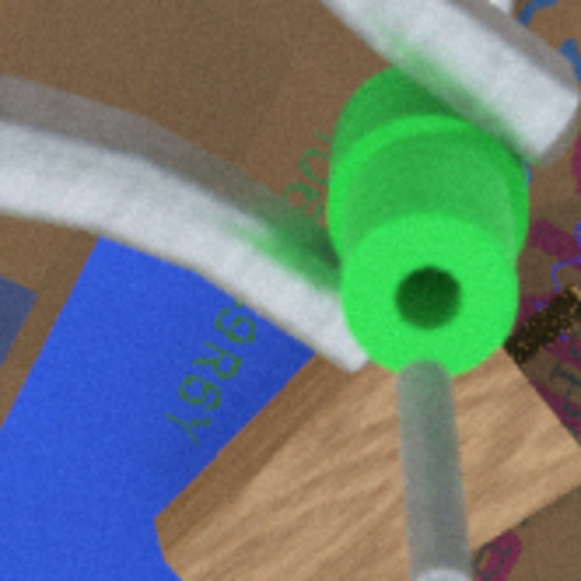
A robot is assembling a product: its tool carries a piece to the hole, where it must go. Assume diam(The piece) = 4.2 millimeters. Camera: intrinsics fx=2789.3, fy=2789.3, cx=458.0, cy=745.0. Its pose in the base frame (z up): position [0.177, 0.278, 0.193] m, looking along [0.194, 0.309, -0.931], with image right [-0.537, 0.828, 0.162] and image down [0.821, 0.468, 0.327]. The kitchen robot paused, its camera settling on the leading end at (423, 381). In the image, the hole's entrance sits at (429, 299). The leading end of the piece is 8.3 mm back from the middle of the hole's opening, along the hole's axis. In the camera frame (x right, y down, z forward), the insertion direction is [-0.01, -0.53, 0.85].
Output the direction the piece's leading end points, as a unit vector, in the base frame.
[-0.29, -0.07, -0.95]
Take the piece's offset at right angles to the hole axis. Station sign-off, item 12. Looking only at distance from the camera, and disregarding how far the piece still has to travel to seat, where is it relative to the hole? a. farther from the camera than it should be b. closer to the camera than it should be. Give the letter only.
a
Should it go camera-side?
Yes.
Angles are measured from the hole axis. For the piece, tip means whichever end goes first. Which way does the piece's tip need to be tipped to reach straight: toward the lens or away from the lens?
Away from the lens, by 3.4°.
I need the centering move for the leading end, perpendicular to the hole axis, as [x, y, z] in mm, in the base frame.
[-2.7, -1.3, 0.8]
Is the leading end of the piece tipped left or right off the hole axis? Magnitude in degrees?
left, 2.2°
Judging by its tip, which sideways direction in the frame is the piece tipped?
Left
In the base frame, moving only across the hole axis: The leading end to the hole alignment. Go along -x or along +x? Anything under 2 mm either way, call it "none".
-x
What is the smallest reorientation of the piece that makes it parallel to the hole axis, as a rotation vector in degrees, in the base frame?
[4, -2, -1]
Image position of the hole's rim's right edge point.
(463, 299)
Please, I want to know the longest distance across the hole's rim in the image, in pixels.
69 px
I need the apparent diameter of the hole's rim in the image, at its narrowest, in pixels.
63 px
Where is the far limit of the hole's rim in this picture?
(429, 331)
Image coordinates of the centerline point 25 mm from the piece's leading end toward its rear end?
(439, 554)
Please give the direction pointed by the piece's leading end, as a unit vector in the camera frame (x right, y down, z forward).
[-0.05, -0.58, 0.81]
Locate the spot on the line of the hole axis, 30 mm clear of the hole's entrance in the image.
(431, 472)
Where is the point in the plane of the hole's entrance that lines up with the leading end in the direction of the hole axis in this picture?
(423, 336)
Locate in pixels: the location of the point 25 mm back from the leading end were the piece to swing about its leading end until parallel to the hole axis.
(425, 535)
